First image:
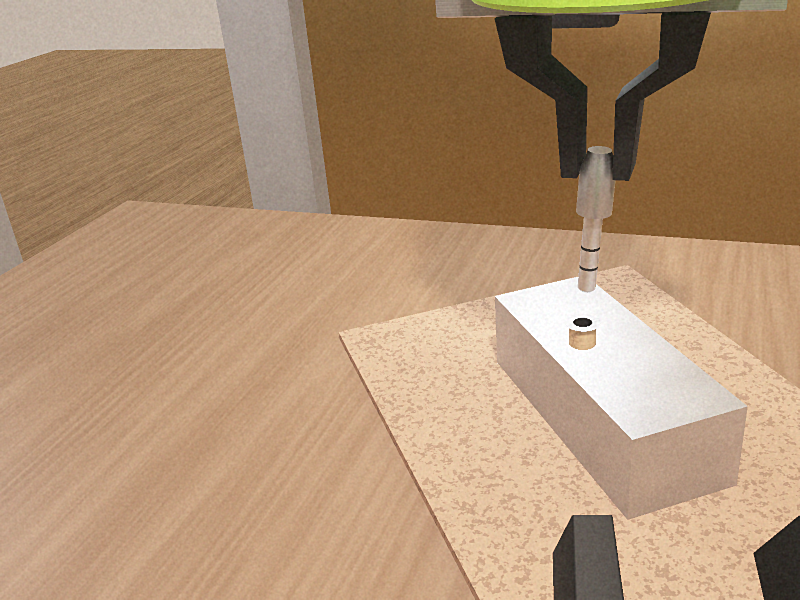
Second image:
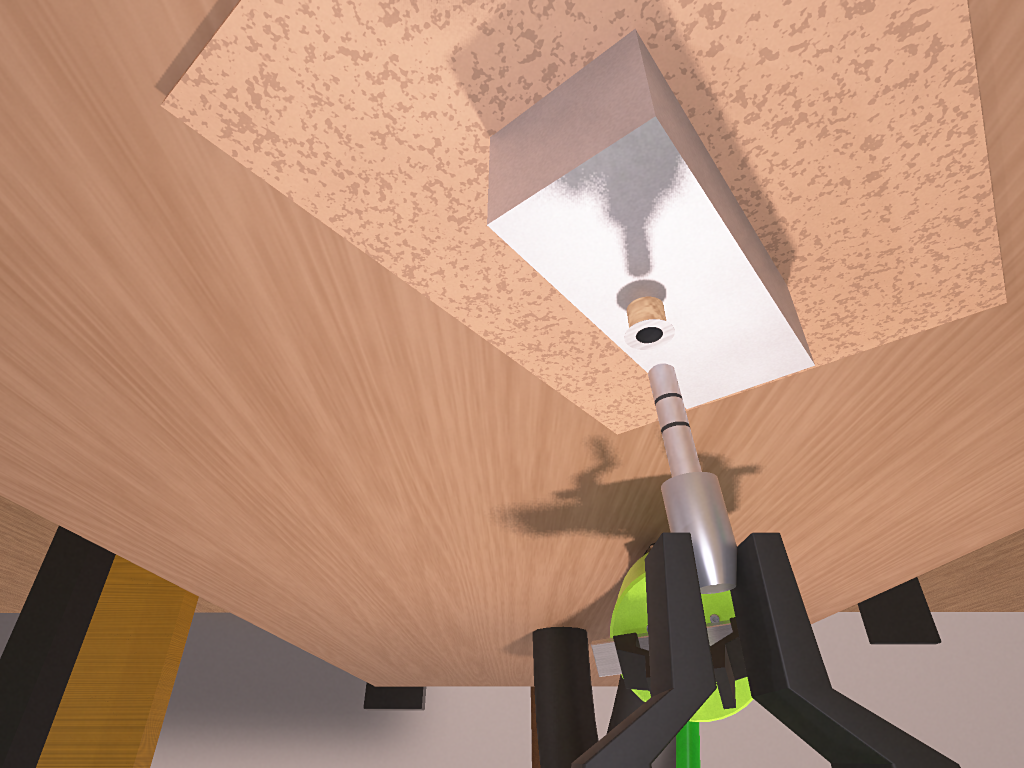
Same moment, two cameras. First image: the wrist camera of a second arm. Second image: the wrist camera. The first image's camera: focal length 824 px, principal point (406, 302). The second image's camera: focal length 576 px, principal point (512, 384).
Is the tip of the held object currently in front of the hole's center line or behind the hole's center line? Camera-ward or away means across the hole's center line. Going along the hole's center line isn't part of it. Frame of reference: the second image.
In front
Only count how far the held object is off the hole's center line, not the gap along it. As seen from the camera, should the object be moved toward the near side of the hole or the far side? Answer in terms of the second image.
far
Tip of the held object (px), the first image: (586, 289)
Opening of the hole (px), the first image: (582, 322)
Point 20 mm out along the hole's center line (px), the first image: (583, 272)
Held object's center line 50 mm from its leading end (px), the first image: (599, 155)
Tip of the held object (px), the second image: (660, 368)
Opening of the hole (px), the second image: (649, 335)
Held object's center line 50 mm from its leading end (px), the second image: (712, 579)
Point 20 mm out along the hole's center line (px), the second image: (660, 401)
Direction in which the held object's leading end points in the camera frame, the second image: [-0.06, -0.83, 0.55]
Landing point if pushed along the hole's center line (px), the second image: (653, 329)
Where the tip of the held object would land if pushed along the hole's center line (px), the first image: (585, 319)
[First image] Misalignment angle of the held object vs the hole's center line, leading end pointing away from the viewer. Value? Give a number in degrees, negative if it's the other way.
0
